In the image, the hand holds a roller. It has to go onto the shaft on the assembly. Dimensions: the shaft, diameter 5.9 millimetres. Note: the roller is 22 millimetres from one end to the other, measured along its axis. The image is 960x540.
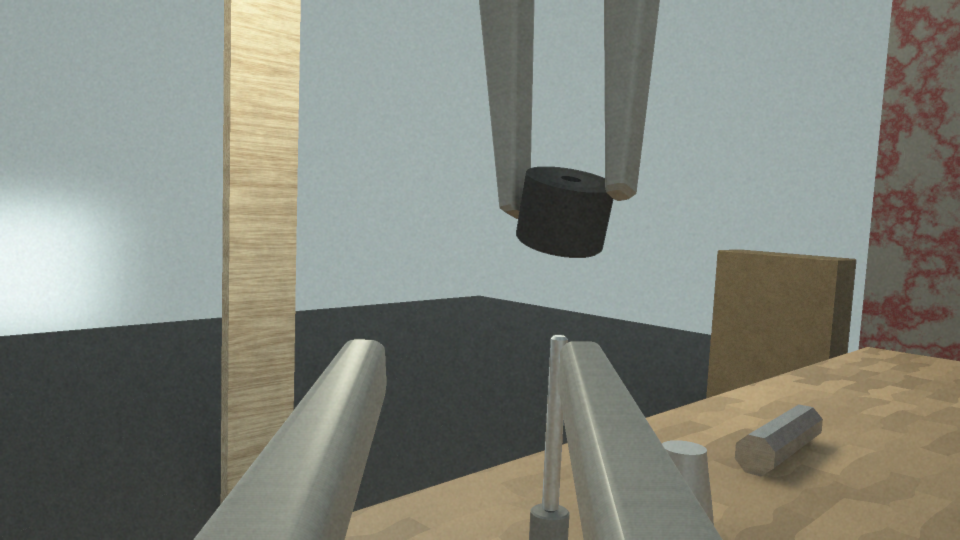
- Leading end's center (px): x=558, y=242
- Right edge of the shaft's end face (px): x=565, y=336
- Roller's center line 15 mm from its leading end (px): x=567, y=199
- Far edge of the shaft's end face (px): x=559, y=335
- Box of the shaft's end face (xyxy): [553, 335, 565, 337]
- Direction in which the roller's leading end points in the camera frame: [-0.14, 0.92, 0.37]
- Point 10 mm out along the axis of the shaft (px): x=561, y=307
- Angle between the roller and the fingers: 37 degrees
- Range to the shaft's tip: 25.9 cm
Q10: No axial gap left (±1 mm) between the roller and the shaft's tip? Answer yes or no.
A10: No
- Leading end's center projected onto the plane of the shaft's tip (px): x=553, y=337
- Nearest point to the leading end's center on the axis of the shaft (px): x=564, y=242
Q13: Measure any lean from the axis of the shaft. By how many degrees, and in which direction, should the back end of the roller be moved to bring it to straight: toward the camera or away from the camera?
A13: 15°, away from the camera
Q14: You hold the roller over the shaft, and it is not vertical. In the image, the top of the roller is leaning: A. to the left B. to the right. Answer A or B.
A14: B
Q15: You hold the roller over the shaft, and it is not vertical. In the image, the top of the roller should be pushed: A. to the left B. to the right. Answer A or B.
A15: A
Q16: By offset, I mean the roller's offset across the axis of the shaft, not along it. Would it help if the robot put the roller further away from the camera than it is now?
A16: Yes
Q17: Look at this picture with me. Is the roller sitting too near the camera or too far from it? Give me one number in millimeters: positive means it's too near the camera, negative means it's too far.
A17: +4.0 mm
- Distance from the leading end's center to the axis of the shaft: 4.5 mm
